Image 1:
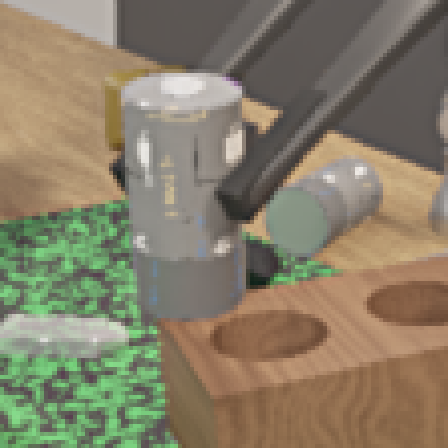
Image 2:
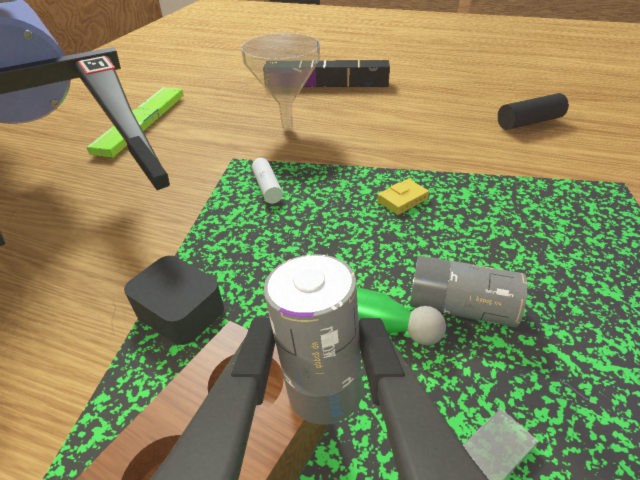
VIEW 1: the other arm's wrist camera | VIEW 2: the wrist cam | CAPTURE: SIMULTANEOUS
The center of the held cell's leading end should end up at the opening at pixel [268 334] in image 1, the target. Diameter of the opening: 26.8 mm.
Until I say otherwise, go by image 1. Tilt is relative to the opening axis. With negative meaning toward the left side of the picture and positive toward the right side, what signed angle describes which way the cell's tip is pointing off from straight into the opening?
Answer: -3.0°
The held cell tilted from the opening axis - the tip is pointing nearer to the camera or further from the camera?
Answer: Further
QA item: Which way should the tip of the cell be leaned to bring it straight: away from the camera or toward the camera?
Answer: The tip should be leaned 5.8° toward the camera.
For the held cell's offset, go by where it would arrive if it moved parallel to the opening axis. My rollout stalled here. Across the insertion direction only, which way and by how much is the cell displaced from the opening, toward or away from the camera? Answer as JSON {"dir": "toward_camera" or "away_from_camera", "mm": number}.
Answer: {"dir": "away_from_camera", "mm": 23.0}
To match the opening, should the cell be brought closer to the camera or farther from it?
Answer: Closer
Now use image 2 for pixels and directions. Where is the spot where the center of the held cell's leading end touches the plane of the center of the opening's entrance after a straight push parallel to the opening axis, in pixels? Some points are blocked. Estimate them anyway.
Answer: (325, 392)
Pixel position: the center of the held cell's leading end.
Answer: (325, 390)
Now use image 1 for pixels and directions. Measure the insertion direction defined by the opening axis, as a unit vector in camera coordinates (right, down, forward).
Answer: [0.03, 0.92, 0.40]
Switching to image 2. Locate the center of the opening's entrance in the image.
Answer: (246, 381)
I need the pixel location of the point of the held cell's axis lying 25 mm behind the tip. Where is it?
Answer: (318, 342)
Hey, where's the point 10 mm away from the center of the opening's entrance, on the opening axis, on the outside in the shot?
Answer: (243, 364)
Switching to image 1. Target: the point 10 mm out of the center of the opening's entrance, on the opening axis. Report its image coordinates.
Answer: (265, 292)
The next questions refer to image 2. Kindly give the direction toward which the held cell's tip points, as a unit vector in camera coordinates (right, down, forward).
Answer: [0.10, 0.81, 0.58]
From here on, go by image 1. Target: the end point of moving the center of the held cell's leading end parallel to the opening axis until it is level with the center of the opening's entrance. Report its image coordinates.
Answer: (191, 300)
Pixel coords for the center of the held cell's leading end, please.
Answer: (191, 294)
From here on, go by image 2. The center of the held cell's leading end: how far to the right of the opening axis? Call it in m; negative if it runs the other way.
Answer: 0.0275
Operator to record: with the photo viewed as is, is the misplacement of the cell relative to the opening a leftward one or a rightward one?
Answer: Rightward
